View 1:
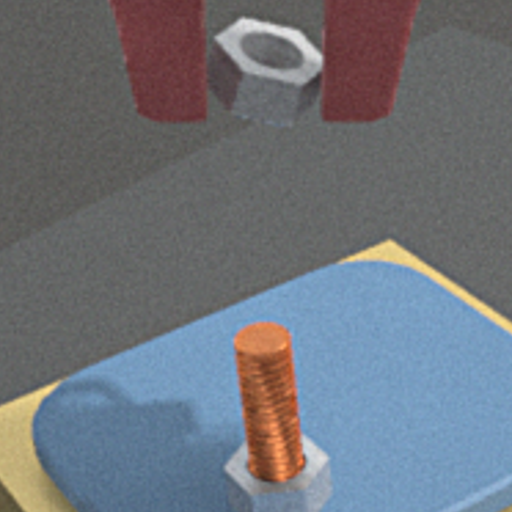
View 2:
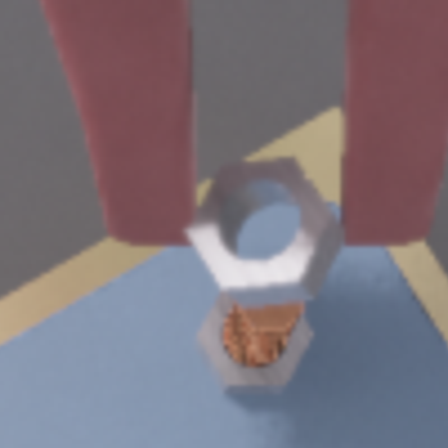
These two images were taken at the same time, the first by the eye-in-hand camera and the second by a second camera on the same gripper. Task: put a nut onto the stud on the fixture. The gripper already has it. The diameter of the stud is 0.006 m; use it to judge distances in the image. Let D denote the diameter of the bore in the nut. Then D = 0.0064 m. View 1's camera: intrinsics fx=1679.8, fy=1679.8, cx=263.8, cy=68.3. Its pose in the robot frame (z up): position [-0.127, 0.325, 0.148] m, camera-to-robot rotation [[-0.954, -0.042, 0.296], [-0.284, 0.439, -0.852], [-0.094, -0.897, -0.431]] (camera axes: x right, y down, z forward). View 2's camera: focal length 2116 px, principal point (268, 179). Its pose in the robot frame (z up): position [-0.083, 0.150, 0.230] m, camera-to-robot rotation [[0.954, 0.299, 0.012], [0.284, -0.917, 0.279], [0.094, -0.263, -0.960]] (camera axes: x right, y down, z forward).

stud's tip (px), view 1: (262, 337)
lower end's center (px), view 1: (257, 94)
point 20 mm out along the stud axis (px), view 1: (242, 165)
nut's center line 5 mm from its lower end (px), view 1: (271, 51)
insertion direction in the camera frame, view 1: [0.09, 0.90, 0.43]
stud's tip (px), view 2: (271, 299)
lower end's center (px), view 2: (277, 244)
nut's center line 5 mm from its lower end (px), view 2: (258, 221)
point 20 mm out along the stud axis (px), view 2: (295, 246)
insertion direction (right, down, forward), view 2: [-0.09, 0.26, 0.96]
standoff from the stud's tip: 26.7 mm
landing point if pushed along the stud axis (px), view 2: (247, 316)
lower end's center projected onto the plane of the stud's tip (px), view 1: (282, 327)
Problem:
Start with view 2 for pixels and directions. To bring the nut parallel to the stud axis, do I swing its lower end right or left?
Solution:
left
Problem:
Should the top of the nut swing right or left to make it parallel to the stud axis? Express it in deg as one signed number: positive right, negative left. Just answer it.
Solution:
21
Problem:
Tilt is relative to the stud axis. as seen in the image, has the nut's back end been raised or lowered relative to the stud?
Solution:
it's been raised.
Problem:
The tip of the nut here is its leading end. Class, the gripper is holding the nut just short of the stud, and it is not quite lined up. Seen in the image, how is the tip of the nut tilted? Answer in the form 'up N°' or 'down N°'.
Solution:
down 6°
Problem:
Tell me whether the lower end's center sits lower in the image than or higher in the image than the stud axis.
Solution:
lower
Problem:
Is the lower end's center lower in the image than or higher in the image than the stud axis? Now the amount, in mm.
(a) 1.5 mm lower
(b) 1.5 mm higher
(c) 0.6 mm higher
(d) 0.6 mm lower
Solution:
a
